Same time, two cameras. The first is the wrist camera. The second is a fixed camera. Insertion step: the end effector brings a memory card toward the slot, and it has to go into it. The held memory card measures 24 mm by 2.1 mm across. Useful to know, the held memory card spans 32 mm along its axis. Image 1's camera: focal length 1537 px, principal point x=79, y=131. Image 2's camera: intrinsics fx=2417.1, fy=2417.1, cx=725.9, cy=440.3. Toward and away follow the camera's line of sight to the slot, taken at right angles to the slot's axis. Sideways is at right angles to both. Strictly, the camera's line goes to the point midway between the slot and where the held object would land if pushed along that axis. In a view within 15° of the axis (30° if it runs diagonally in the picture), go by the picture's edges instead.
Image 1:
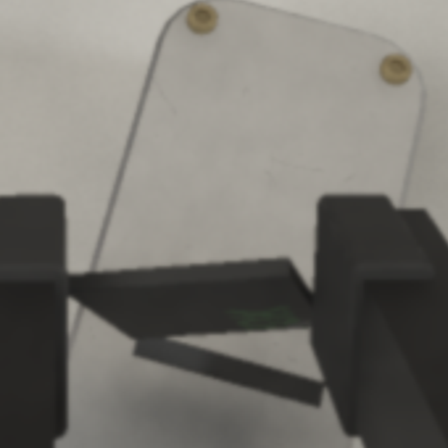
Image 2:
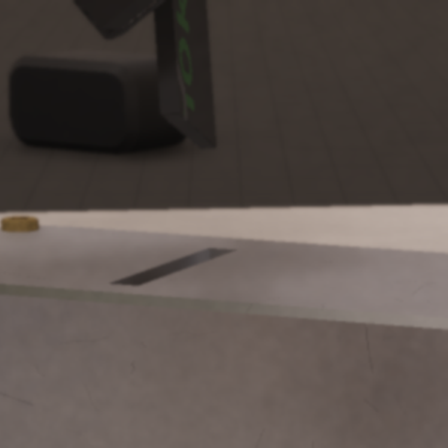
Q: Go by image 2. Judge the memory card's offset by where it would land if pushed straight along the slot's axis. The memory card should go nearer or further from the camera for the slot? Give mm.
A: Nearer, 1.3 mm.
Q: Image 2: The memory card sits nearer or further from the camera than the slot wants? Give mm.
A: Further, 1.3 mm.
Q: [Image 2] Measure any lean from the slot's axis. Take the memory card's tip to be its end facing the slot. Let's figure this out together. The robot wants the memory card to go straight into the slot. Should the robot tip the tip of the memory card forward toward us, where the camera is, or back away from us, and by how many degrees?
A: Back away from us, 17 degrees.
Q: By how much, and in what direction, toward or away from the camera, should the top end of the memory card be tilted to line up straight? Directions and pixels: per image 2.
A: 17° toward the camera
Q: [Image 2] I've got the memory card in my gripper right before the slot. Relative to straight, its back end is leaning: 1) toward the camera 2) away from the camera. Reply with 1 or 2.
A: 2
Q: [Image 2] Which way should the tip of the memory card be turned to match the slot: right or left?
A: Left
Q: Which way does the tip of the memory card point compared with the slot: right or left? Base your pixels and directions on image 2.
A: Right
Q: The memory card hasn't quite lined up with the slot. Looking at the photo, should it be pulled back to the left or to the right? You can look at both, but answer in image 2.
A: It should be pulled back to the left.
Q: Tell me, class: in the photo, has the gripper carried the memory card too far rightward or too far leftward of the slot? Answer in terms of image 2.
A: It has carried it too far rightward.
